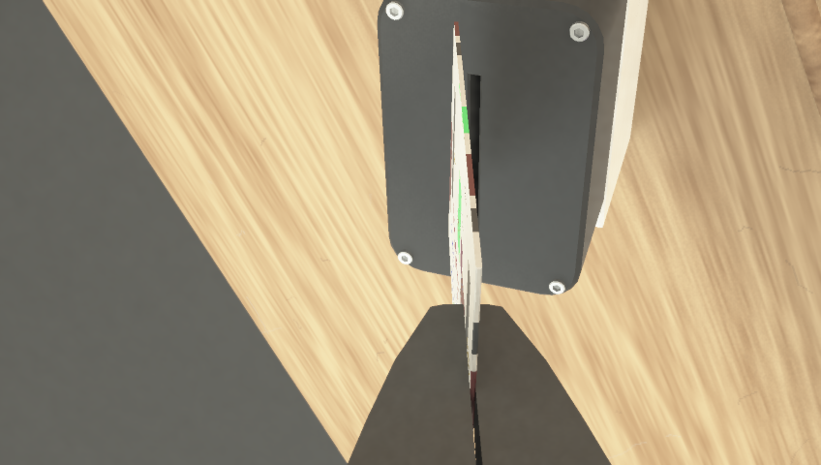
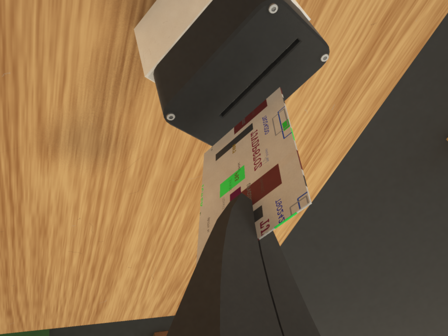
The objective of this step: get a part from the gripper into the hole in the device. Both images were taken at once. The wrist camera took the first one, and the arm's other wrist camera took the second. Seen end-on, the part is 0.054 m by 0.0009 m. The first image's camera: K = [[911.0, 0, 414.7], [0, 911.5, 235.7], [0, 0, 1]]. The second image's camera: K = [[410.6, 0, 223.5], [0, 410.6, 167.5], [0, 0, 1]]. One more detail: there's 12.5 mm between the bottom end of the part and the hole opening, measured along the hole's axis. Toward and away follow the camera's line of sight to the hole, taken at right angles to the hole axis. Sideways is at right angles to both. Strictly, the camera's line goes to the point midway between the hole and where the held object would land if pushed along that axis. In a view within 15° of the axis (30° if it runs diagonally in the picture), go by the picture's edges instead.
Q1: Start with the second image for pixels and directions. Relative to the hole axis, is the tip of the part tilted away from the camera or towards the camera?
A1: away
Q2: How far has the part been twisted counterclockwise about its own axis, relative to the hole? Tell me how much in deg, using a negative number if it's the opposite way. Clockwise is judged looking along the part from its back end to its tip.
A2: -1
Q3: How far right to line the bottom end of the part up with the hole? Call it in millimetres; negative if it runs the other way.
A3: 17.2
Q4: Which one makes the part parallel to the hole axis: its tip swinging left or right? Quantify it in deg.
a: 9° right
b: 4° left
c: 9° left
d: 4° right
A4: c
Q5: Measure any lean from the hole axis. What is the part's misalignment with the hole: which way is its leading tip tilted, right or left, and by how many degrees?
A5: Right, 9 degrees
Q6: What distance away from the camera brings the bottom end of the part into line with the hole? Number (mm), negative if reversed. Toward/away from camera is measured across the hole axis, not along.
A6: -8.9
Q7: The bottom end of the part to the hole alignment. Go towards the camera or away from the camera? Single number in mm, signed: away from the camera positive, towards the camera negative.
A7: -8.9
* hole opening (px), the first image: (473, 175)
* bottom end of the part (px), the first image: (453, 132)
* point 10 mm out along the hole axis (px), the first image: (461, 197)
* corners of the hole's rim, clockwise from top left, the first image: (469, 75), (479, 76), (476, 262), (467, 260)
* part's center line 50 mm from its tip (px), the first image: (462, 264)
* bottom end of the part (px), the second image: (240, 122)
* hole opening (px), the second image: (258, 80)
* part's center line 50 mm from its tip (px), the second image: (244, 182)
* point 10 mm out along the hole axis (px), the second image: (264, 92)
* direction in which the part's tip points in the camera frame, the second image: [0.00, -0.58, 0.81]
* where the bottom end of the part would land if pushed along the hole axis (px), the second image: (233, 107)
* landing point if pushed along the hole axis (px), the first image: (468, 107)
